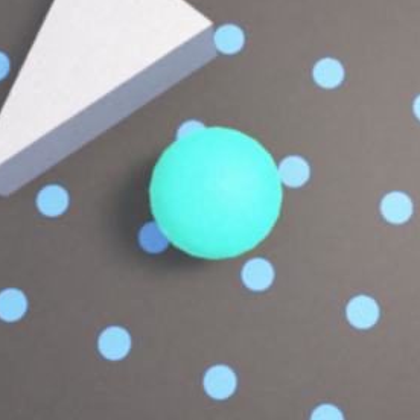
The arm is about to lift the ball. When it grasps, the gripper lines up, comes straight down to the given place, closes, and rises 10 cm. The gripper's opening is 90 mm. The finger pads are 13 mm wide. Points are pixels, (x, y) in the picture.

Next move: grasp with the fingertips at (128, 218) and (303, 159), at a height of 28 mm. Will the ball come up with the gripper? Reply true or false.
true
